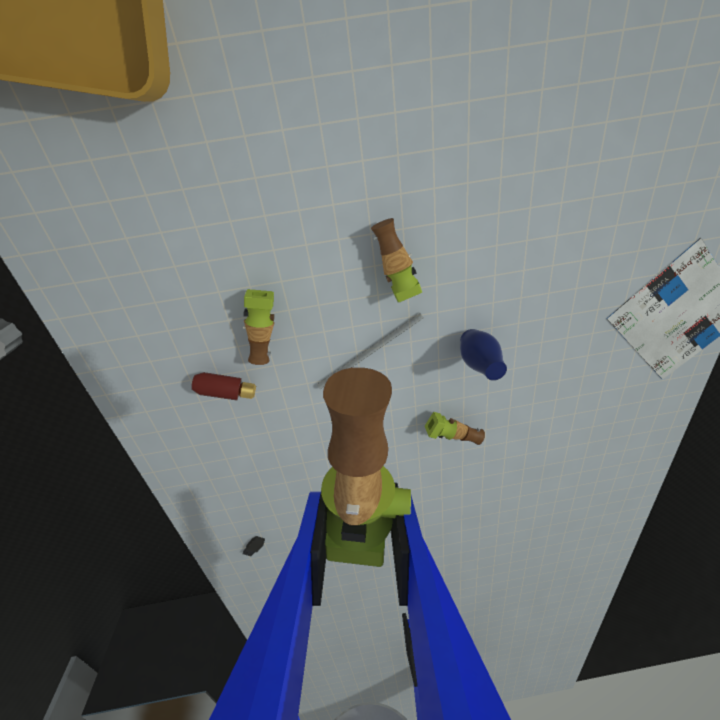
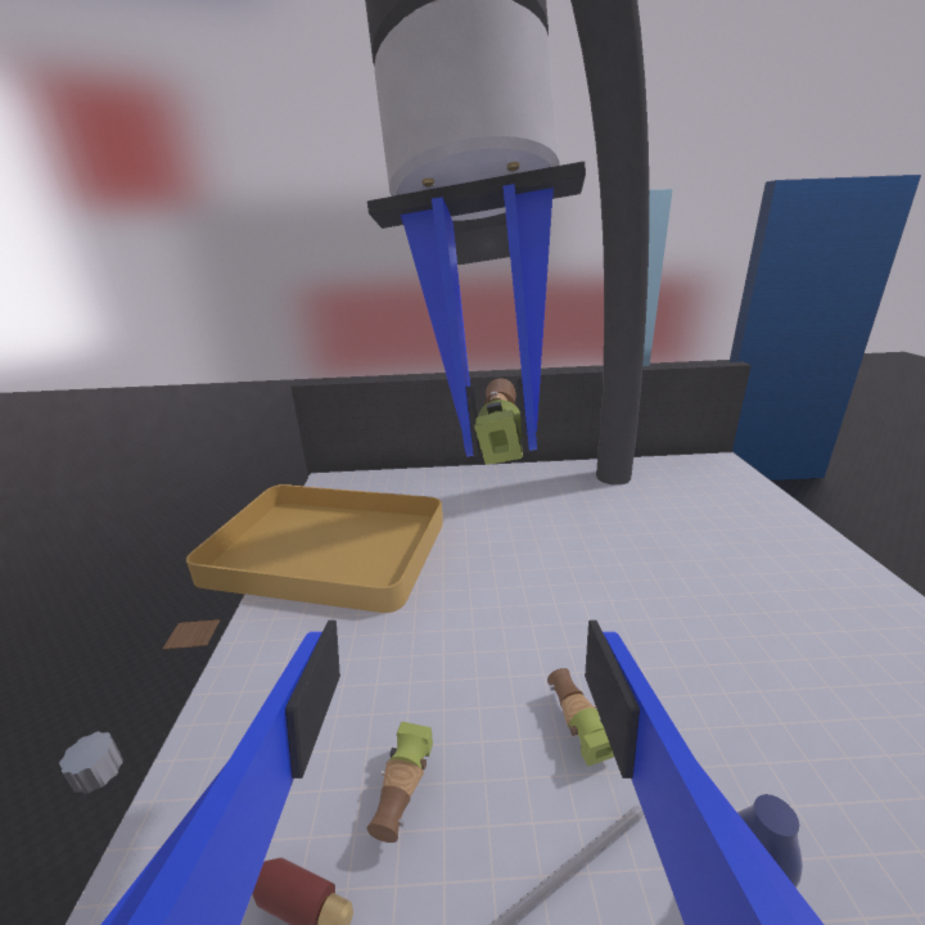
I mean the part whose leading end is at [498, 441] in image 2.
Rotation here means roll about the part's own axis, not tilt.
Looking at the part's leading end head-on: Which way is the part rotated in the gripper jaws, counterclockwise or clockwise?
Counterclockwise

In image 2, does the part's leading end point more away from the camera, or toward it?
Toward
